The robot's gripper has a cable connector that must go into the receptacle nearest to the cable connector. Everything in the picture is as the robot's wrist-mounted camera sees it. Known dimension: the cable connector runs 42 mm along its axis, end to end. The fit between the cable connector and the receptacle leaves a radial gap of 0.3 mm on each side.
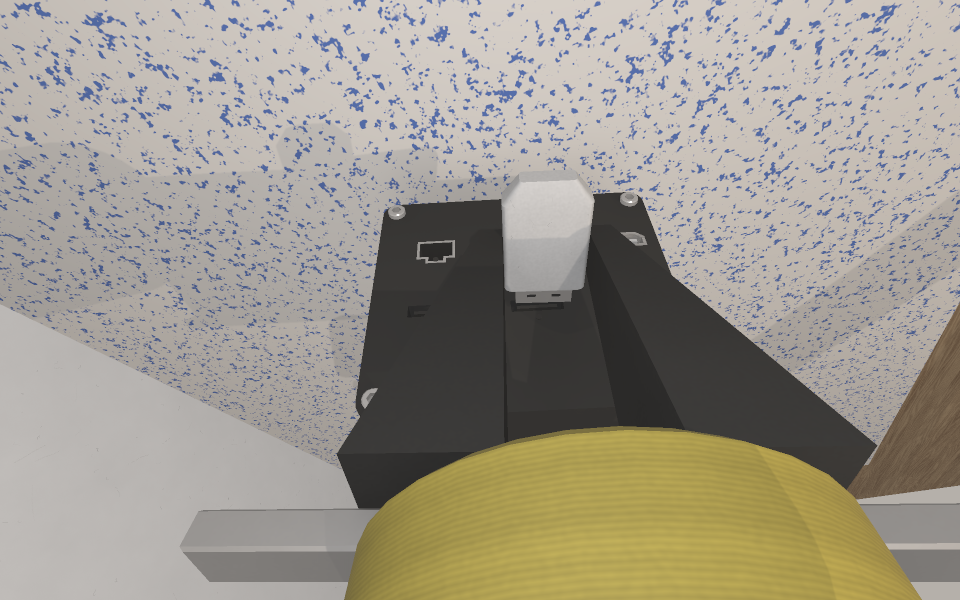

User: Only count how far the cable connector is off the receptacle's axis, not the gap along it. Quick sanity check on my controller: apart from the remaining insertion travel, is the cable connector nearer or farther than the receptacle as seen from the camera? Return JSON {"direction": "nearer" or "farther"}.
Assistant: {"direction": "nearer"}
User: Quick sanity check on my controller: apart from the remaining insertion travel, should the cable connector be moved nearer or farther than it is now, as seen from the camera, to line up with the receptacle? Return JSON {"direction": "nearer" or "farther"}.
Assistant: {"direction": "farther"}
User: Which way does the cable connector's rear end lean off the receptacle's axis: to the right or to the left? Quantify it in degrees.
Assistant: 2° left
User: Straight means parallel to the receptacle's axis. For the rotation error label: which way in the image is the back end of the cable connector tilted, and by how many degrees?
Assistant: Left, 2°
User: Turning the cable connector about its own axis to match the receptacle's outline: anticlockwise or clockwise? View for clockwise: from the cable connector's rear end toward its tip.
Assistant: Anticlockwise
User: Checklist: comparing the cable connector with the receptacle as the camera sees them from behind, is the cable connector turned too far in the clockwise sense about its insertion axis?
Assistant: Yes
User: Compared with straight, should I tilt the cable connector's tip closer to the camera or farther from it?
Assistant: Farther from the camera.
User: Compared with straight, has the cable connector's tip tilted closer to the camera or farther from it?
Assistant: Closer to the camera.
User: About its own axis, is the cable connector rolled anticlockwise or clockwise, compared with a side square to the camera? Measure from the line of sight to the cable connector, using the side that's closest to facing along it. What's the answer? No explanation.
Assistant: Anticlockwise
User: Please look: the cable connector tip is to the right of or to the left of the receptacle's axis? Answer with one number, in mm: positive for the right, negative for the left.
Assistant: 2
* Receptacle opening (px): [537, 304]
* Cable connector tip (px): [542, 298]
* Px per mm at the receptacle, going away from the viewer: 2.4
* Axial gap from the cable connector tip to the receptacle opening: 9 mm
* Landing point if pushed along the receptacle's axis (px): [541, 316]
